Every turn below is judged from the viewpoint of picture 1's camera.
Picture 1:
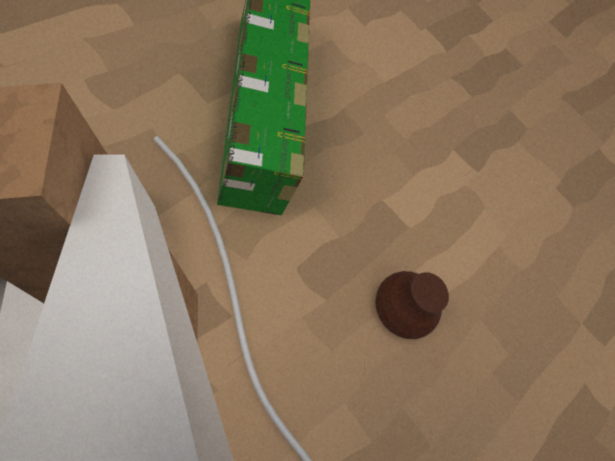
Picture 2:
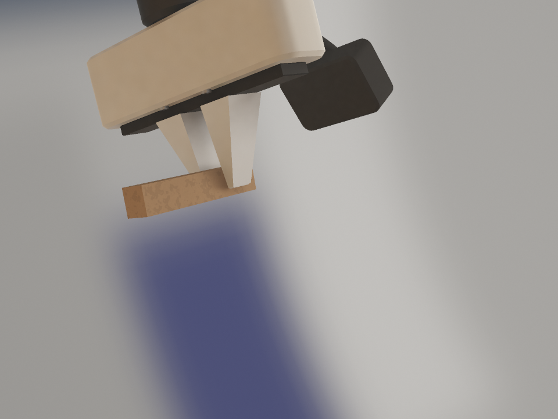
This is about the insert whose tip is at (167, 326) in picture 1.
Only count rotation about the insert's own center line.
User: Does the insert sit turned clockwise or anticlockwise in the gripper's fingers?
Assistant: Anticlockwise

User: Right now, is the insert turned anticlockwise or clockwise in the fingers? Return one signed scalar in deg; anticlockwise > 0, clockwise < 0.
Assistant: 5
